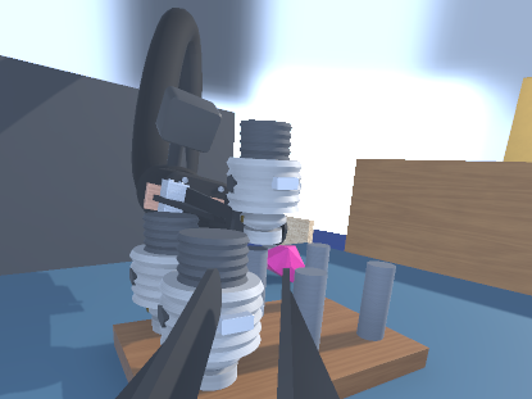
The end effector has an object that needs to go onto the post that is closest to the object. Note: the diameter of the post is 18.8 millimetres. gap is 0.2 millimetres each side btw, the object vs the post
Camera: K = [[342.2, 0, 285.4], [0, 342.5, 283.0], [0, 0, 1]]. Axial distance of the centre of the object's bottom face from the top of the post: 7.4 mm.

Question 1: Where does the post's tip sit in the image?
[255, 247]
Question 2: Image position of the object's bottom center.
[262, 240]
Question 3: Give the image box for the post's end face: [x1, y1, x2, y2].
[242, 245, 268, 250]
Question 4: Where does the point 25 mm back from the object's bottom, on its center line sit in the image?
[263, 203]
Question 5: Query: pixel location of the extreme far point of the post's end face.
[255, 245]
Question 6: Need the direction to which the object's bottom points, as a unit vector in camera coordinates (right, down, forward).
[-0.05, 0.94, 0.35]
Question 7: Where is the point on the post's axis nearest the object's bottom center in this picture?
[255, 237]
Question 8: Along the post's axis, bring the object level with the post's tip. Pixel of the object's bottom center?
[261, 250]
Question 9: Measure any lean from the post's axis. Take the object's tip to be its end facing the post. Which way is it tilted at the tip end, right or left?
right
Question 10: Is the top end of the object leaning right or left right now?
Left
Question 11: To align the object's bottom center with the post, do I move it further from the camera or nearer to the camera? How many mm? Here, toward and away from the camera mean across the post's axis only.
Can't tell exactly from this view: probably between 5 mm further and 25 mm further. A closer look or another angle would help.
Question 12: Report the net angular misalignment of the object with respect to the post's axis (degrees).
4
